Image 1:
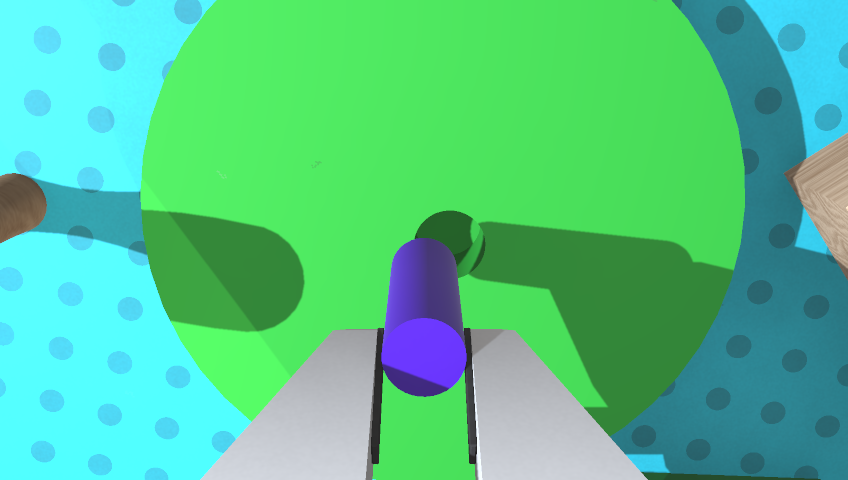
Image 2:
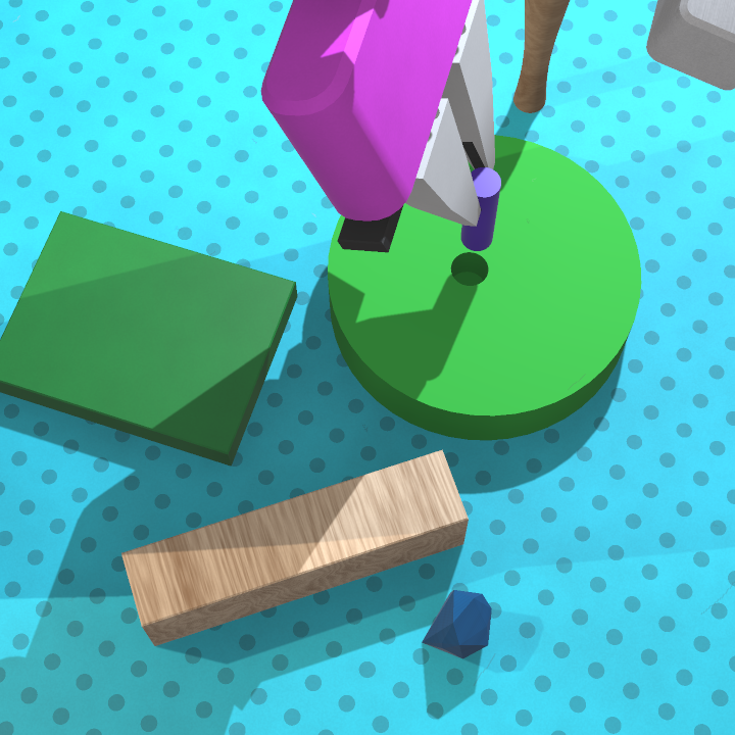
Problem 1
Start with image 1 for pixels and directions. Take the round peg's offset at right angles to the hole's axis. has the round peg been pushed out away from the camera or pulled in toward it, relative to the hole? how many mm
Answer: pulled in toward the camera, 0.7 mm

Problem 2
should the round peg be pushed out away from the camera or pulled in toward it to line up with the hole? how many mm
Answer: pushed out away from the camera, 0.7 mm

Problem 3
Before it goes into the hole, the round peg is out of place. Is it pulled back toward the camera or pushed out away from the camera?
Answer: Pulled back

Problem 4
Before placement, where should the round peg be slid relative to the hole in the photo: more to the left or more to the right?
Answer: It should be slid more to the right.

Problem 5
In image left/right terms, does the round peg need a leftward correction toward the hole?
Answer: No
